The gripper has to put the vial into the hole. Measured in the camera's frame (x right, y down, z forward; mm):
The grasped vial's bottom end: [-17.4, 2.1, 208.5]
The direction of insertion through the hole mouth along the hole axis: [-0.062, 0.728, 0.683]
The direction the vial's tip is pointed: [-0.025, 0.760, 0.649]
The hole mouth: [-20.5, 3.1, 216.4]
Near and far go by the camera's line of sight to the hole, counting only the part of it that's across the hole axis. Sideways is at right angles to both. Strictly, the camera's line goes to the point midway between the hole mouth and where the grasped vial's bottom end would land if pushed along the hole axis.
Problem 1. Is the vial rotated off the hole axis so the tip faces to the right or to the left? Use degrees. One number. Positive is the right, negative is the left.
2
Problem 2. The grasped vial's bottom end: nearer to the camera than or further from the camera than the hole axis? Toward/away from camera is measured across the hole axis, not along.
nearer
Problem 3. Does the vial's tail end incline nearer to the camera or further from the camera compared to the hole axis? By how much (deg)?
3° further
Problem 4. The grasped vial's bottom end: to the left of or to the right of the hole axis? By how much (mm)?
2.4 mm right
